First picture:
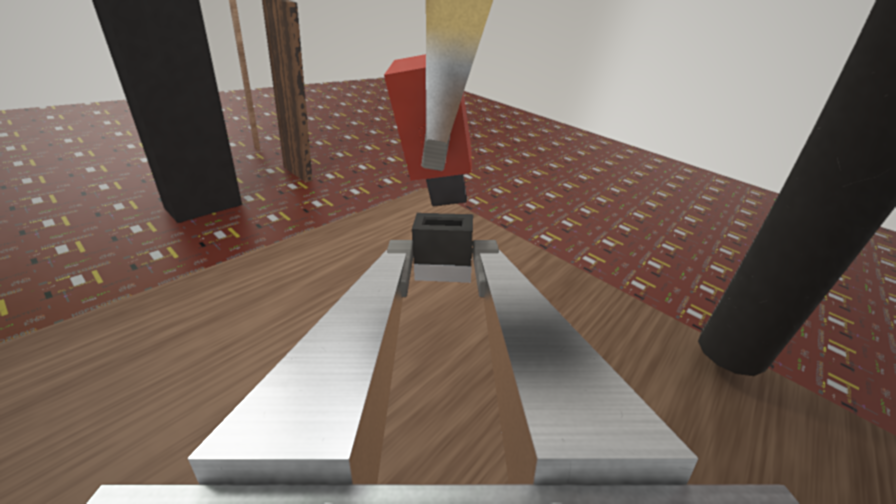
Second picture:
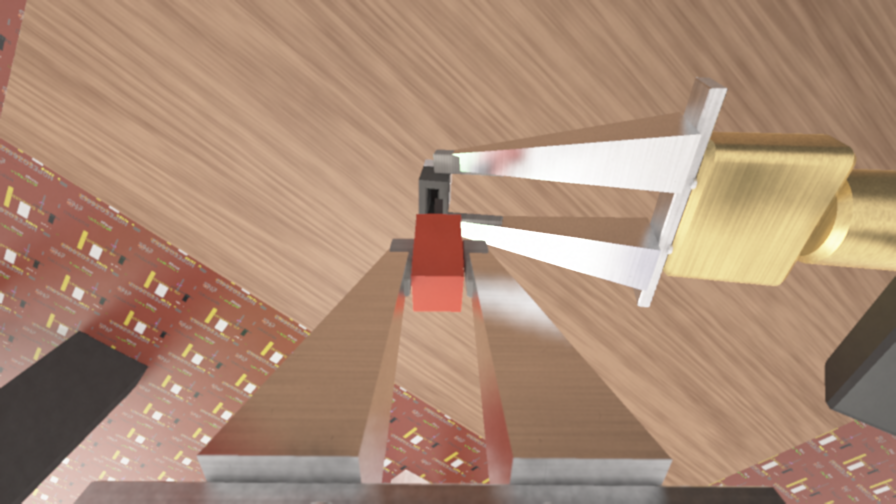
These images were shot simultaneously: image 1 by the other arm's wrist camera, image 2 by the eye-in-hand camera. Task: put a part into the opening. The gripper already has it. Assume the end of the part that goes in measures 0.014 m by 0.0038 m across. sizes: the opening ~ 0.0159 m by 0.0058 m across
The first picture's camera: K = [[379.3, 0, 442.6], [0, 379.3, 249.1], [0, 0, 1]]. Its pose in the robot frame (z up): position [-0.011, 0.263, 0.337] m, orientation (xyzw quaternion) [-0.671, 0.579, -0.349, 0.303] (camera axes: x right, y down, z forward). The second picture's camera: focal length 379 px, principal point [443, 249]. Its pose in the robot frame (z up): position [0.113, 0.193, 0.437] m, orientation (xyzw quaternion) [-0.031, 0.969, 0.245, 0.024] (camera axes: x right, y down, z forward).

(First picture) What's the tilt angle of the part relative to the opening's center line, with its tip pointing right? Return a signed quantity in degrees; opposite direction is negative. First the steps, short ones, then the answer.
Tip at [449, 202]
50 mm back along its center line: [423, 67]
If it were straight, that would be at [449, 62]
The difference has a component of 25.5 px left
At about 3.12 px/mm, that's 25.5 / 3.12 = 8.2 mm
Its tail end leans asin(8.2 / 50) = 9° that way, so its tip points right
=> +9
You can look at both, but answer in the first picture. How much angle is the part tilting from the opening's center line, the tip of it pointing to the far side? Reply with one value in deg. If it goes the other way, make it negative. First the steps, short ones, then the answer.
If it were straight, the part would be seen about 65° from end-on
It's seen about 60° from end-on
Its tail end leans 65 - 60 = 5° to the near side, so its tip points to the far side
=> +5
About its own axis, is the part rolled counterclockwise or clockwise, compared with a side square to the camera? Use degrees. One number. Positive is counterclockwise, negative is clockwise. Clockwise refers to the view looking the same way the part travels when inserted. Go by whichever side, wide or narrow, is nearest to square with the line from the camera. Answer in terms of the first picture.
-8
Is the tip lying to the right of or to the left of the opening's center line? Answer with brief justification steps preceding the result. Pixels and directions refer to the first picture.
Tip at [449, 202], opening at [443, 221]
Gap along the axis ≈ 10.9 mm
Pushed straight in, it lands at [449, 226]
Its miss has a component of 6.1 px right
Scale that way ≈ 2.4 px/mm
Offset = 6.1 / 2.4 = 2.5 mm
=> right
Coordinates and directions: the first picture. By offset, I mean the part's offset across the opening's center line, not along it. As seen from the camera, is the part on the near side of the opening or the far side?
near
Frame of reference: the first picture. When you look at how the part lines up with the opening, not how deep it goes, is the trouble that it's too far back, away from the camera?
No
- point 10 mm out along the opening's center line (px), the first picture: [443, 199]
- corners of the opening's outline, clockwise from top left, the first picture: [425, 217], [462, 218], [462, 225], [423, 224]
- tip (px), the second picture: [438, 209]
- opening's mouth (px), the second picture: [432, 203]
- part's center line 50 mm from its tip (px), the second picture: [437, 291]
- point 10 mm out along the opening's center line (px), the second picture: [429, 213]
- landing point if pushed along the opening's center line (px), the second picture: [441, 199]
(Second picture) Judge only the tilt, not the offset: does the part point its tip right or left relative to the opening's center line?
left
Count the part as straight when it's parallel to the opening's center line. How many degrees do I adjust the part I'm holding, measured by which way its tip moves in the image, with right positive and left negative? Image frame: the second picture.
8°
